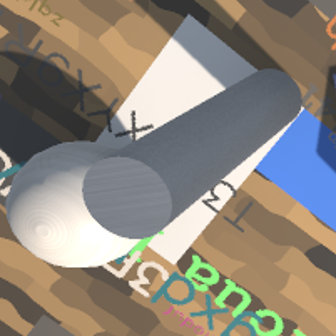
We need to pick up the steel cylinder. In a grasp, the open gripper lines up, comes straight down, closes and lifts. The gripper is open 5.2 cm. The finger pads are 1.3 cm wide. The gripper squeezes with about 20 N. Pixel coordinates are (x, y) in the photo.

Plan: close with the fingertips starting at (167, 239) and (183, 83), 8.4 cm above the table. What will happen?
It's held firmly, and lifts cleanly.
